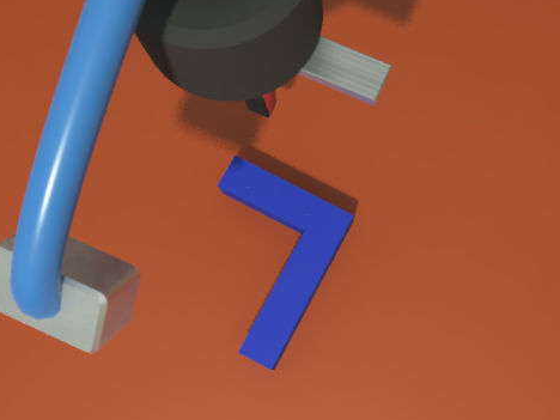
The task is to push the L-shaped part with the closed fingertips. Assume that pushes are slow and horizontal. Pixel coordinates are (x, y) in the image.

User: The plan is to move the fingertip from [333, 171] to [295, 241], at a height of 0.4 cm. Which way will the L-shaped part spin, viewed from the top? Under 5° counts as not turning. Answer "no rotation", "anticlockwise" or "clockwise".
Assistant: no rotation
